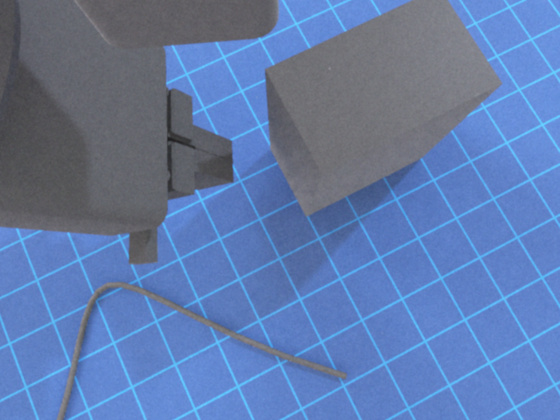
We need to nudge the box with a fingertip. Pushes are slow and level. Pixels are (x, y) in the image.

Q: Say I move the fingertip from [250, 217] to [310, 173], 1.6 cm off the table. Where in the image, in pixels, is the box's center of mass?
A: [360, 123]

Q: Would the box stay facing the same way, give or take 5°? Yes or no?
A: Yes
